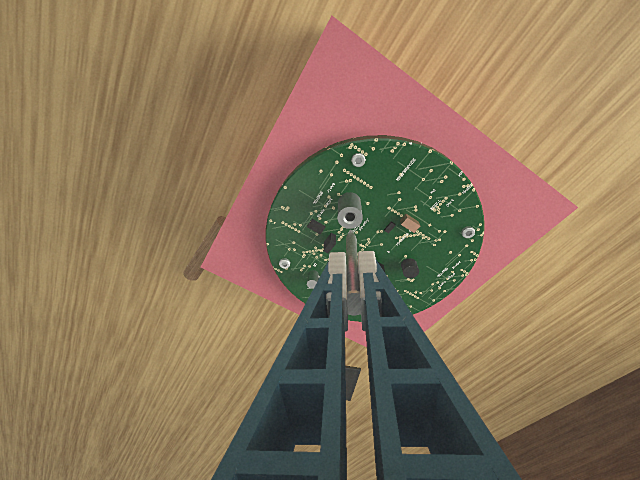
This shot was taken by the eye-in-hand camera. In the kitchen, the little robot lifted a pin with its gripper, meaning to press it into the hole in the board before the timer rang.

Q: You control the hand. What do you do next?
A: It's lined up and straight, so slide it straight in.

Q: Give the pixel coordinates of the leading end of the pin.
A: [350, 230]

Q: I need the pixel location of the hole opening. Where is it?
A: [350, 218]

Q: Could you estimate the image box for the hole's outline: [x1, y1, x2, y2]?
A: [345, 213, 355, 222]

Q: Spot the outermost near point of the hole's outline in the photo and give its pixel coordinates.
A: [349, 213]

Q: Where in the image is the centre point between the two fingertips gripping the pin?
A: [352, 266]

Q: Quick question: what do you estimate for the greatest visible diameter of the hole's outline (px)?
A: 10

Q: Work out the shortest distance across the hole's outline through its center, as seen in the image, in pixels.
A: 9

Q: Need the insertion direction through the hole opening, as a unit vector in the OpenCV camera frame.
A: [0.06, -0.53, 0.85]

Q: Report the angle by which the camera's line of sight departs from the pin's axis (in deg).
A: 30.4

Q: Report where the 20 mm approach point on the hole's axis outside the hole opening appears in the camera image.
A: [351, 244]

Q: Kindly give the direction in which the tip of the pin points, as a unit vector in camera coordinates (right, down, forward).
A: [0.05, -0.52, 0.85]

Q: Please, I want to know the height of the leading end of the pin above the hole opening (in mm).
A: 10.0

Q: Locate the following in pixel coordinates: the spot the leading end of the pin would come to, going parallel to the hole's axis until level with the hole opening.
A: [350, 218]
